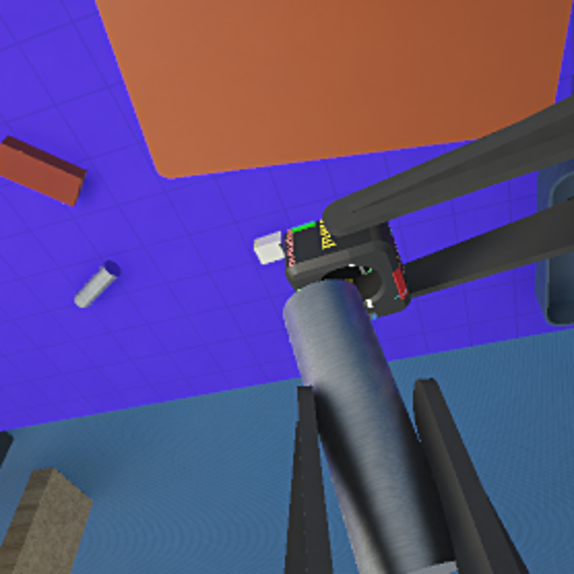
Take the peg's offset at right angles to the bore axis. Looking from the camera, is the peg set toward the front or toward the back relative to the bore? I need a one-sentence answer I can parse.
It is set toward the front.
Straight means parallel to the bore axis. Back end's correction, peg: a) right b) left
b
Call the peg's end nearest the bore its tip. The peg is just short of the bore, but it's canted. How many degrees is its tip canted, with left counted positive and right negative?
+11°
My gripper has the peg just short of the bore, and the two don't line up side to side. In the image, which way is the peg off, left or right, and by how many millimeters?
Left, 7.7 mm
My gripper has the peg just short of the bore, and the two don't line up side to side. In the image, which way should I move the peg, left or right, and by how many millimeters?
Right, 7.7 mm
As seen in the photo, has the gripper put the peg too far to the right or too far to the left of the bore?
It has put it too far to the left.
